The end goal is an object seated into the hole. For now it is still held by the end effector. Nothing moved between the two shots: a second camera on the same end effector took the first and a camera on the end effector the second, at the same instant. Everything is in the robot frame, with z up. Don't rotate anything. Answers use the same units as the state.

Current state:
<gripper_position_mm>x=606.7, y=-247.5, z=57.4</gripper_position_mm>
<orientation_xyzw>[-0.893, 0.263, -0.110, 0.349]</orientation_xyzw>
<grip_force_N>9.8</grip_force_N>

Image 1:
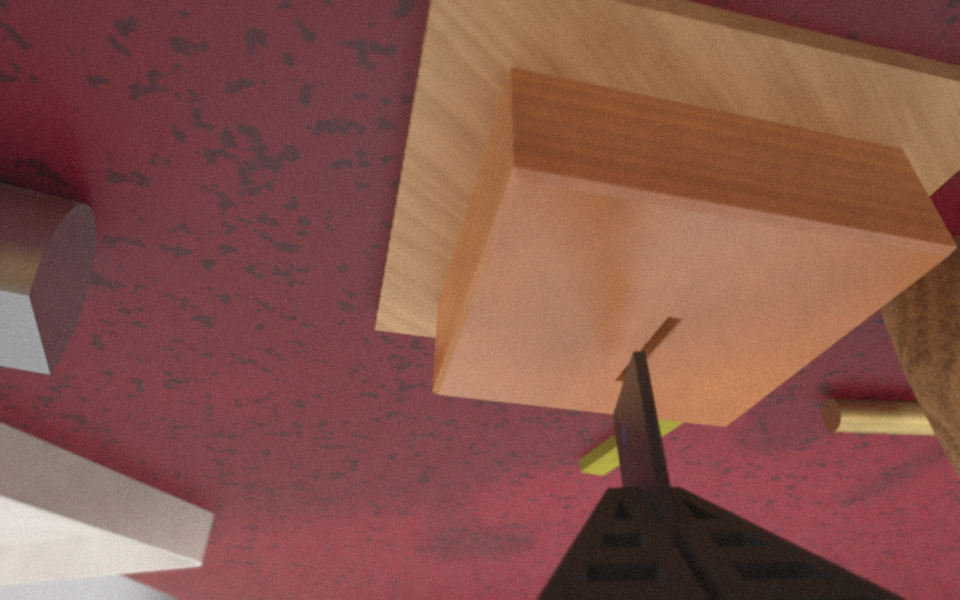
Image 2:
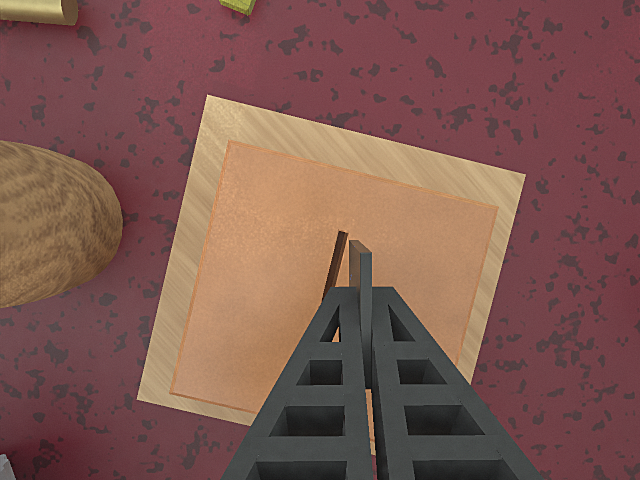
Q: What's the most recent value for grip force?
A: 9.8 N

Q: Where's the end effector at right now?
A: x=606.7, y=-247.5, z=57.4
